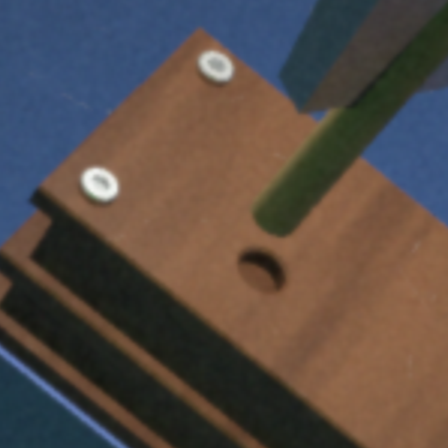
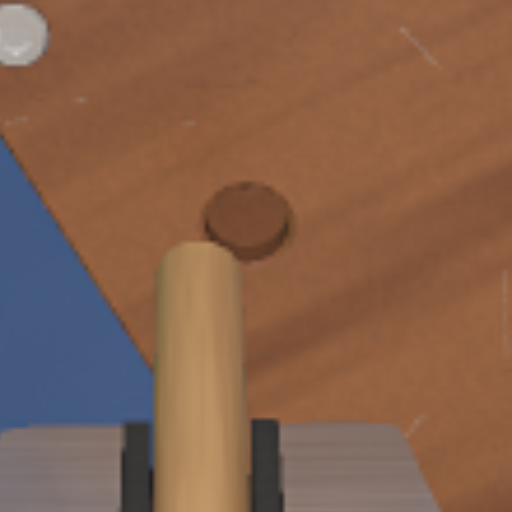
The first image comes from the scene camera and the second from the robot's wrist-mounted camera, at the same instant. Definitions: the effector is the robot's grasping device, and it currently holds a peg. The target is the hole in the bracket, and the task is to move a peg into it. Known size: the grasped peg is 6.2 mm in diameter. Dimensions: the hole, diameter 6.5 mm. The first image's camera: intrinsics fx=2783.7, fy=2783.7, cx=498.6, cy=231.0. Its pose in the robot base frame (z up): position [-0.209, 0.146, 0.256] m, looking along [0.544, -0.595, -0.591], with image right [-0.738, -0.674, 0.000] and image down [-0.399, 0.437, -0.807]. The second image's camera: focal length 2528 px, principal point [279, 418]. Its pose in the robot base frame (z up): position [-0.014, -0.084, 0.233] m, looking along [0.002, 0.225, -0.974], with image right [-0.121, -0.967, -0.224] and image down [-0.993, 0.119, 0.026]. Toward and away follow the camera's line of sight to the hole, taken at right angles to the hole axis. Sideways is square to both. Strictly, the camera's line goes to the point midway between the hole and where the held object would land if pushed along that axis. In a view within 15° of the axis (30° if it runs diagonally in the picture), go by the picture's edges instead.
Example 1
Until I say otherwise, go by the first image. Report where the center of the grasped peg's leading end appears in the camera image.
[274, 215]
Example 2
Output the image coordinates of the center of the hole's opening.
[263, 269]
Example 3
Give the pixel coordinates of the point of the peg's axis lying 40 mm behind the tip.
[434, 28]
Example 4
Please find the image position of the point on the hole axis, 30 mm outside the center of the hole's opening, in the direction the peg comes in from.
[369, 129]
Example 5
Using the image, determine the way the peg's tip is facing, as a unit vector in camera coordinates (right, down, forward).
[-0.51, 0.52, 0.69]
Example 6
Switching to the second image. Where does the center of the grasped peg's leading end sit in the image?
[199, 278]
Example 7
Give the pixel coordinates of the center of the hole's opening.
[247, 226]
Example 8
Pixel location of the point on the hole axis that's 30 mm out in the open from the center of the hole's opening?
[253, 421]
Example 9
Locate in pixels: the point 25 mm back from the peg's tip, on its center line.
[201, 472]
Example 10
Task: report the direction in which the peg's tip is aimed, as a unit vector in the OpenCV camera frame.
[-0.03, -0.54, 0.84]
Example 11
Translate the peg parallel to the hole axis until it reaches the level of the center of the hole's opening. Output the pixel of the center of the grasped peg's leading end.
[199, 212]
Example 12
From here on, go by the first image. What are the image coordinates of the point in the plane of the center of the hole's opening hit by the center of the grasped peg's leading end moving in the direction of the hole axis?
[236, 267]
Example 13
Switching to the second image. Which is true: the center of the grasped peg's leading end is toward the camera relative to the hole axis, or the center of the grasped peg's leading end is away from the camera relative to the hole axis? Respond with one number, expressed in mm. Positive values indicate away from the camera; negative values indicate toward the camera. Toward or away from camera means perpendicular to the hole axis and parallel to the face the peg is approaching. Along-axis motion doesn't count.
-1.3
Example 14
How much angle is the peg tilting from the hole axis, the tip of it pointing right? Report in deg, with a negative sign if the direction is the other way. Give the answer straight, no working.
0
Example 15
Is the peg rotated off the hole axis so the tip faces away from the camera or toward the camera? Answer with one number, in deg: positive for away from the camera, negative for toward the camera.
-3
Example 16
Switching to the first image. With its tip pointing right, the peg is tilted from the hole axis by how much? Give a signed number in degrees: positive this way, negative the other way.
-3
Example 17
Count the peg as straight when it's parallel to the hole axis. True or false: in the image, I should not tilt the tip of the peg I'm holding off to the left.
True
